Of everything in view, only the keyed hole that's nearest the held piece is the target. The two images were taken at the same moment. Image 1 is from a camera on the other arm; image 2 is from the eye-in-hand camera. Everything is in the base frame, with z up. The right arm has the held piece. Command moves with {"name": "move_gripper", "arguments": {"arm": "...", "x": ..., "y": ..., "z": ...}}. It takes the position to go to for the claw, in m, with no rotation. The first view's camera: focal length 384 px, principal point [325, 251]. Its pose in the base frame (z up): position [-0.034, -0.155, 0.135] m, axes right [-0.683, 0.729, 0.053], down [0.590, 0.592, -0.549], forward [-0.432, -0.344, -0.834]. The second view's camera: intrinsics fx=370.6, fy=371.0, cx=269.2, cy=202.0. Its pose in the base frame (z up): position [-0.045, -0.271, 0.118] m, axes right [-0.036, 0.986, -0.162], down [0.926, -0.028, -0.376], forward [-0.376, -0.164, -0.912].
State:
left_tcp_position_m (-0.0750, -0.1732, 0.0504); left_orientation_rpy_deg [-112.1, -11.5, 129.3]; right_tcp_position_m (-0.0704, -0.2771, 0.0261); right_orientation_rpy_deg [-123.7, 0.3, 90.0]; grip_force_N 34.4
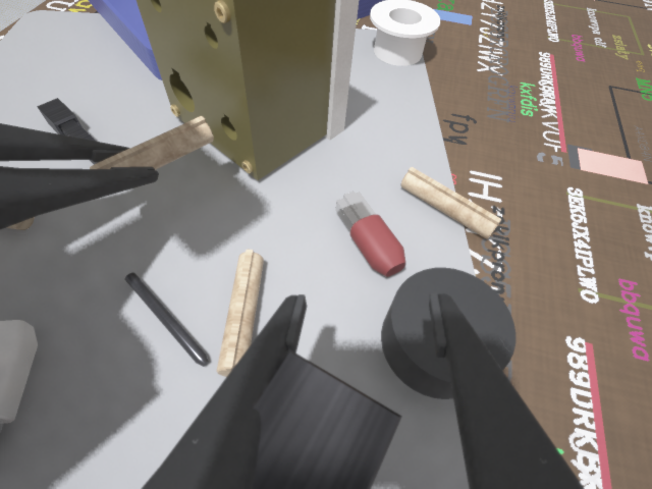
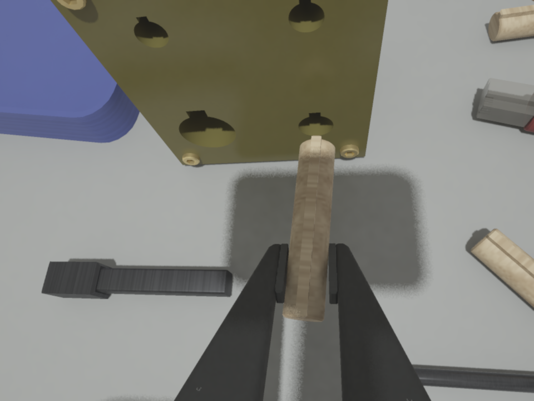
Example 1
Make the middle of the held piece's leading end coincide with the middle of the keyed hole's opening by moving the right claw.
{"name": "move_gripper", "arguments": {"arm": "right", "x": -0.0810, "y": -0.2777, "z": 0.0205}}
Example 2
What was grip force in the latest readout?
34.4 N
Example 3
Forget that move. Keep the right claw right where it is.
{"name": "move_gripper", "arguments": {"arm": "right", "x": -0.0704, "y": -0.2771, "z": 0.0261}}
